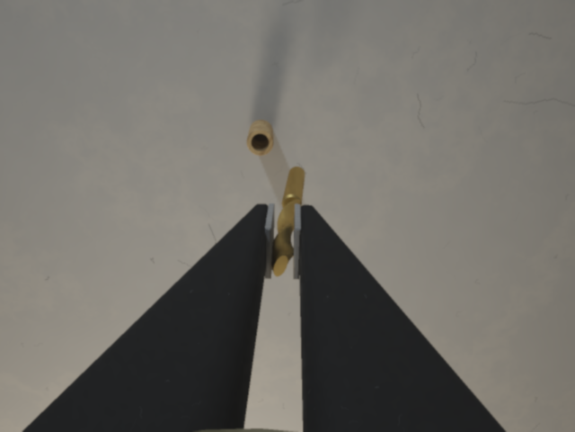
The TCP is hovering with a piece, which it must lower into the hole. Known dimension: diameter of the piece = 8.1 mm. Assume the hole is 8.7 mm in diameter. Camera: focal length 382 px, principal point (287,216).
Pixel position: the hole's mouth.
(260,142)
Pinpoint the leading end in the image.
(297,173)
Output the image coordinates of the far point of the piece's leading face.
(297,180)
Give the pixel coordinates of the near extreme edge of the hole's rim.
(259,133)
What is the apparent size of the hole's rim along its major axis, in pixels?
18 px
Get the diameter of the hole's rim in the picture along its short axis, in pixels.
18 px
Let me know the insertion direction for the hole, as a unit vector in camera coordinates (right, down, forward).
[-0.04, -0.41, 0.91]
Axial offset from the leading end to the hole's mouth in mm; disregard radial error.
Unclear when looking along the axis: roughly 0 to 15 mm. A side view would settle it.
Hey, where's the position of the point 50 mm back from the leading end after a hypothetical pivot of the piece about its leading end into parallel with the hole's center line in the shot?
(305,215)
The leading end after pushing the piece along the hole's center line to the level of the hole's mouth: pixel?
(296,172)
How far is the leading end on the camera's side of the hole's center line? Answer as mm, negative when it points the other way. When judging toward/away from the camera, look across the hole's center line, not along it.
-16.2
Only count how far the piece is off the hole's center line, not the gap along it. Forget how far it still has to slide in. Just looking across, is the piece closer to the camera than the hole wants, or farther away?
farther away
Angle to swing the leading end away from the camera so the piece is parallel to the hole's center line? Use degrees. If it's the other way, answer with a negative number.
1
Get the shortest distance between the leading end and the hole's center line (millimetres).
23.3 mm
